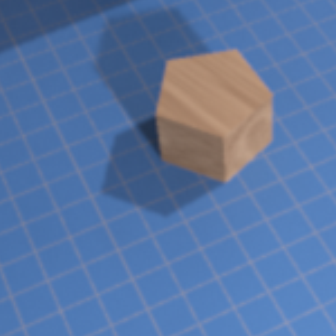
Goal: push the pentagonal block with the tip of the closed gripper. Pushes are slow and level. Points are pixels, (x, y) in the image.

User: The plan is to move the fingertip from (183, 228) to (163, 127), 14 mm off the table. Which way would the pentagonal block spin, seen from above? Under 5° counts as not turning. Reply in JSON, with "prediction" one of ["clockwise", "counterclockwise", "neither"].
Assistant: {"prediction": "clockwise"}
